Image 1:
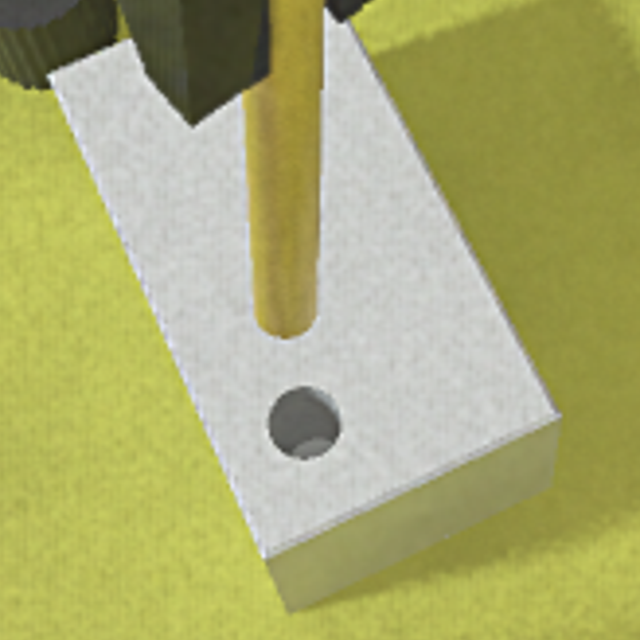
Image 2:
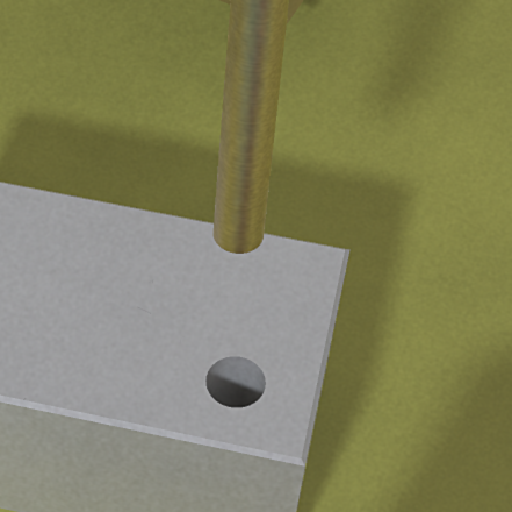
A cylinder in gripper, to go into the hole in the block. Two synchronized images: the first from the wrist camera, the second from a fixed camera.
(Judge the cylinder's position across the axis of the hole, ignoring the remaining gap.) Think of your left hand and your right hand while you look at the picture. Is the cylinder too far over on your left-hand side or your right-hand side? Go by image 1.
It's too far over on the right-hand side.
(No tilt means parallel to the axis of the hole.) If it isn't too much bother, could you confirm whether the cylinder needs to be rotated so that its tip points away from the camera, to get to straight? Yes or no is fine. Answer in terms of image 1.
Yes
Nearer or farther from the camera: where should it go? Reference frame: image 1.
nearer
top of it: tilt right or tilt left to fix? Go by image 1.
left
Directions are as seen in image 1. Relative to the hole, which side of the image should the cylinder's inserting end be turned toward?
Right
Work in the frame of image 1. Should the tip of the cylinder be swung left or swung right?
It should be swung right.
